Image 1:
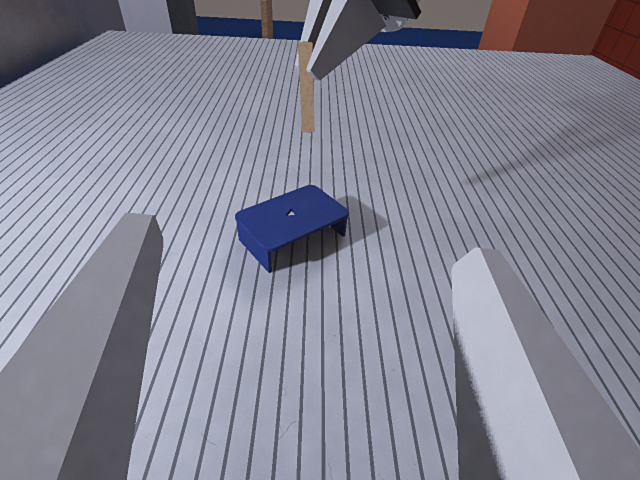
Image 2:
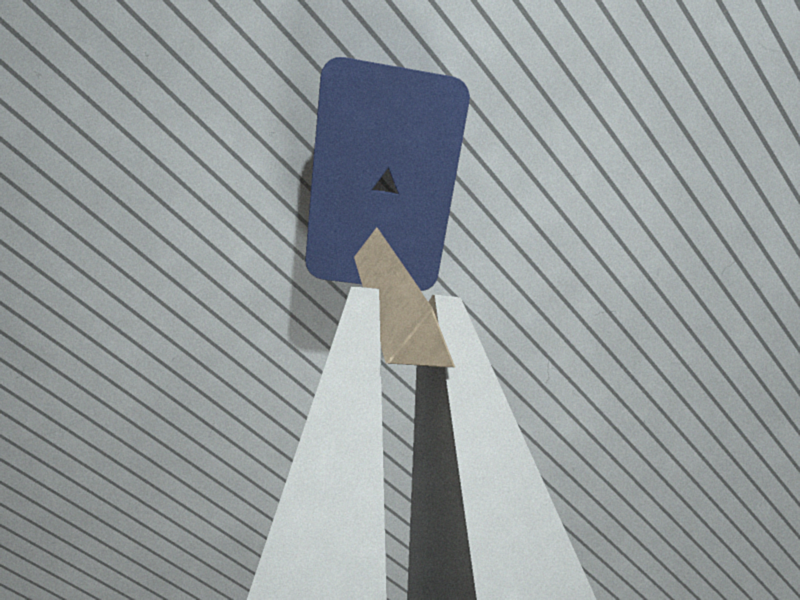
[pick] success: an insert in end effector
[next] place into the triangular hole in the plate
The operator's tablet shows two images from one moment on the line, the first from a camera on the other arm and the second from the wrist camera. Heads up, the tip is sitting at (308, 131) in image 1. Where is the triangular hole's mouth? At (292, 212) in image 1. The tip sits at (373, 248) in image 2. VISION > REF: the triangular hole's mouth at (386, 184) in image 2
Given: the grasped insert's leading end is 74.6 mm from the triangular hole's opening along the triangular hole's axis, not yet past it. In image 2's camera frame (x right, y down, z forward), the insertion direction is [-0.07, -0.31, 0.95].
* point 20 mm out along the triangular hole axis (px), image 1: (291, 193)
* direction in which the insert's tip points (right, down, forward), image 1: [0.01, 0.80, 0.59]
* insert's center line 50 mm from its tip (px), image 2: (410, 318)
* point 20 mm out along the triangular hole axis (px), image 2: (388, 187)
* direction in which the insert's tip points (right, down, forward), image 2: [-0.17, -0.33, 0.93]
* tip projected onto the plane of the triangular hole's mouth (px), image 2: (372, 212)
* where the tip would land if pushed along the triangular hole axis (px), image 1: (306, 210)

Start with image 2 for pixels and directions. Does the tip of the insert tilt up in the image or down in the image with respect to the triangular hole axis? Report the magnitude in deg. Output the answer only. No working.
up, 1°

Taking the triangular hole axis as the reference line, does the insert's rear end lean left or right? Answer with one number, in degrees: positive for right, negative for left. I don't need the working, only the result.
6

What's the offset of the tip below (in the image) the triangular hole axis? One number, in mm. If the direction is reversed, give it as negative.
11.5

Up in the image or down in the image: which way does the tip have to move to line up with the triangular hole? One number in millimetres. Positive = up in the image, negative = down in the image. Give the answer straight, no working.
11.5

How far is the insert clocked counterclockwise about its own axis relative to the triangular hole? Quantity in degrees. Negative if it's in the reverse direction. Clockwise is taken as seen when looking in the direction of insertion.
0

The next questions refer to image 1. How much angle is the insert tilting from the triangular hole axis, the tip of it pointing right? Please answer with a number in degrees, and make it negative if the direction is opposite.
3

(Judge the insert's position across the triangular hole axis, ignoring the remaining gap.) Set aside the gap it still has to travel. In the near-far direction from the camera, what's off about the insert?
It's too far from the camera.

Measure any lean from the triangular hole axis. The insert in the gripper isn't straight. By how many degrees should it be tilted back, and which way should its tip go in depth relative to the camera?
5°, tip away from the camera

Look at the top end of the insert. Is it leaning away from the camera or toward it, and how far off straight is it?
Away from the camera, 5 degrees
